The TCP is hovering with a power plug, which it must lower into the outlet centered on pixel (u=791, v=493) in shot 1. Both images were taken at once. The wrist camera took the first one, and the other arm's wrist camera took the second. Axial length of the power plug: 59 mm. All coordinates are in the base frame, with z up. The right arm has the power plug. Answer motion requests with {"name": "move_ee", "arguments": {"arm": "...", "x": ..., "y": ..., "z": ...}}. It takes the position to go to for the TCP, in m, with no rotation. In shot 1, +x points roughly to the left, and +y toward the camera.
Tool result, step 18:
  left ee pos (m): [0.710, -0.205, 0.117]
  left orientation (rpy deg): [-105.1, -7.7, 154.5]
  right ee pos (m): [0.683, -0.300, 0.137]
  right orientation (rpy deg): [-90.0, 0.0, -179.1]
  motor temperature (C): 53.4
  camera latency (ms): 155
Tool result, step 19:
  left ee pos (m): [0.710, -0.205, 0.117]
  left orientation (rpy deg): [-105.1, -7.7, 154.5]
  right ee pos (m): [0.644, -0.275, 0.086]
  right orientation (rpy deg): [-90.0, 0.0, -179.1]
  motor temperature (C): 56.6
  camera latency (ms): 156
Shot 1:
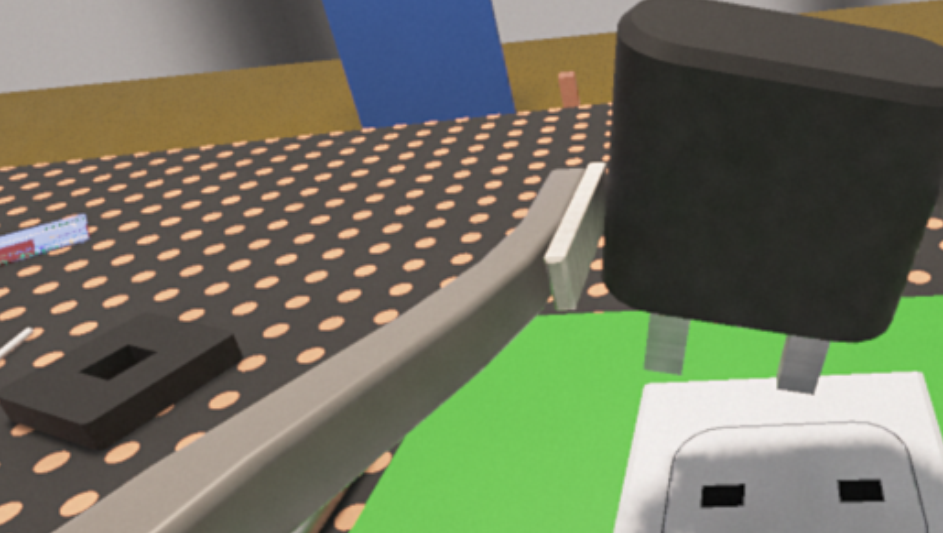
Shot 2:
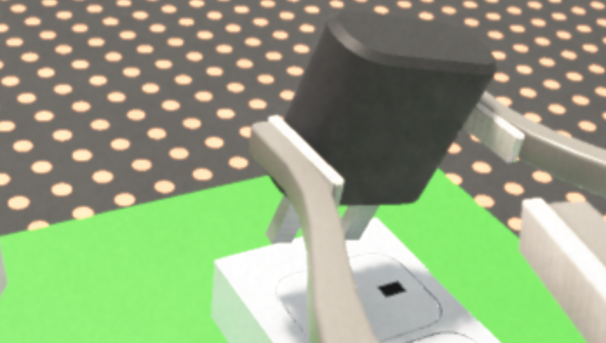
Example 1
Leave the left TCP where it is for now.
{"name": "move_ee", "arguments": {"arm": "left", "x": 0.710, "y": -0.205, "z": 0.117}}

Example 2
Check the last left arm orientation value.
[-105.1, -7.7, 154.5]
